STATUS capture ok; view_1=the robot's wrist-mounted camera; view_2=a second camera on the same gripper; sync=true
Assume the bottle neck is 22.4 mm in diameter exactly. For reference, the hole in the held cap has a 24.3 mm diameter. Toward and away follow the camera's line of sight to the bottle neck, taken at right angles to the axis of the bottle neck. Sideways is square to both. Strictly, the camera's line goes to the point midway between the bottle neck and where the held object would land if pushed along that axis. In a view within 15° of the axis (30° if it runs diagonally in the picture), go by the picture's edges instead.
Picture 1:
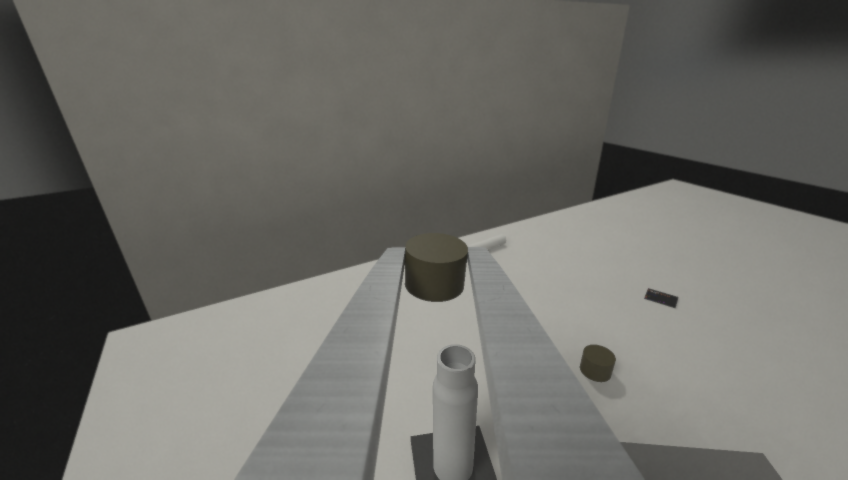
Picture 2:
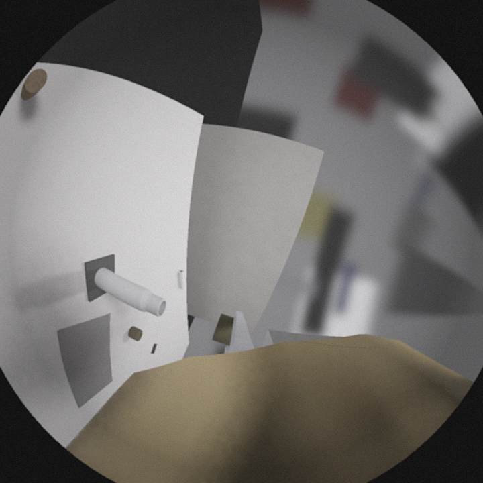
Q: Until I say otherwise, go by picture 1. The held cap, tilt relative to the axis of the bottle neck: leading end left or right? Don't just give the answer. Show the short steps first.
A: Leading end at (434, 284)
10 mm back along its center line: (435, 265)
If it were straight, that would be at (434, 265)
The difference has a component of 1.3 px right
At about 2.26 px/mm, that's 1.3 / 2.26 = 0.6 mm
Its tail end leans asin(0.6 / 10) = 3° that way, so its leading end points left
Answer: left
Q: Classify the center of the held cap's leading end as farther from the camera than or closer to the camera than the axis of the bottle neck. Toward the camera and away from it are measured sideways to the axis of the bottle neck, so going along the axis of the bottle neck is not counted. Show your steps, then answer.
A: Picture 1: leading end at (434, 284), bottle neck at (456, 357)
Picture 2: leading end at (216, 326), bottle neck at (162, 308)
Let g be the gap along the axis, d the offset away from picture 1's camera, and s the offset to the right in picture 1
s ≈ -11.5 mm
In picture 1 it looks 30.9 mm out along the axis: 0.72 g + 0.69 d + 0.02 s = 30.9
In picture 2 it looks 50.9 mm out along the axis: 0.93 g + 0.33 d + 0.16 s = 50.9
Solving: g = 64.6 mm, d = -22.3 mm
Answer: closer
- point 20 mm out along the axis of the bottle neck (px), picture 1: (456, 330)
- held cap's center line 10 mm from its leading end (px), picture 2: (227, 330)
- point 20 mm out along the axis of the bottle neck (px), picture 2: (178, 314)
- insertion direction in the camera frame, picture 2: [-0.97, -0.25, 0.04]
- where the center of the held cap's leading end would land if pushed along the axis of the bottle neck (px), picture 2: (153, 304)
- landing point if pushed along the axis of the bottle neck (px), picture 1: (435, 386)
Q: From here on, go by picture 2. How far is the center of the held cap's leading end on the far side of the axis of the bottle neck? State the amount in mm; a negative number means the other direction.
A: -24.9
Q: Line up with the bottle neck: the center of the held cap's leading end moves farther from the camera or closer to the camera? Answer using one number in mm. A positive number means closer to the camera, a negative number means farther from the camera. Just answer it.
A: -24.9
